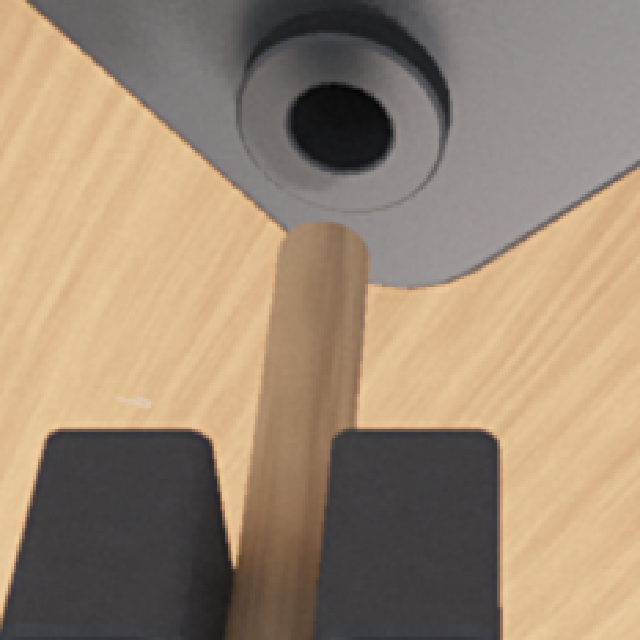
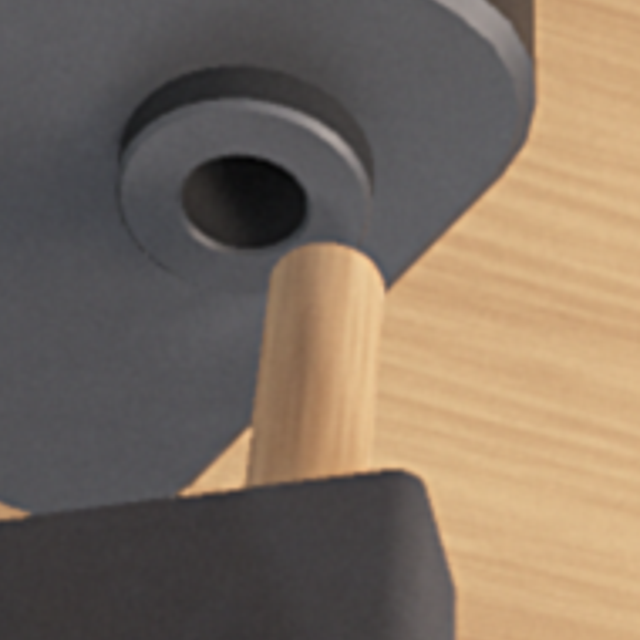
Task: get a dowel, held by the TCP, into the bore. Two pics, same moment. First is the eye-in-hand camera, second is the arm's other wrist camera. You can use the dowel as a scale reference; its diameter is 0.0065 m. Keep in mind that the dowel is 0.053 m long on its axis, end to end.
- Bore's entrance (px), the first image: [340, 129]
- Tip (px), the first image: [324, 257]
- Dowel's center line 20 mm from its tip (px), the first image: [302, 455]
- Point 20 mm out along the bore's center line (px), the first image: [289, 308]
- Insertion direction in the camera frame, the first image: [0.10, -0.73, 0.68]
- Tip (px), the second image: [326, 289]
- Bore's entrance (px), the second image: [244, 206]
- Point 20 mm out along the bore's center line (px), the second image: [221, 456]
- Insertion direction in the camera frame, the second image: [-0.02, -0.80, 0.60]
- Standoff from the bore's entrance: 8.0 mm
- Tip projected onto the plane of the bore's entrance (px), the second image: [332, 195]
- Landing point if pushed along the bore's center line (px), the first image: [342, 190]
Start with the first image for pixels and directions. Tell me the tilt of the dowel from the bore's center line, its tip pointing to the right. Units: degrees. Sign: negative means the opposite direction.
-5.6
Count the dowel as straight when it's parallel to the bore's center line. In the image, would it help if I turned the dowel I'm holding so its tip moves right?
Yes
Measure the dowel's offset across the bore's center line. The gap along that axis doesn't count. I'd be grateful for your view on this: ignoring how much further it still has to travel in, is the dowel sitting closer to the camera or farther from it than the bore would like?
farther
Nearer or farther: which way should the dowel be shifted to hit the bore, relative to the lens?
Nearer
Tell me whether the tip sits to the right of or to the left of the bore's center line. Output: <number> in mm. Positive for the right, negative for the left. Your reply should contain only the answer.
1.3
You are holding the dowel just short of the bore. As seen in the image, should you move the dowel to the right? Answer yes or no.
No
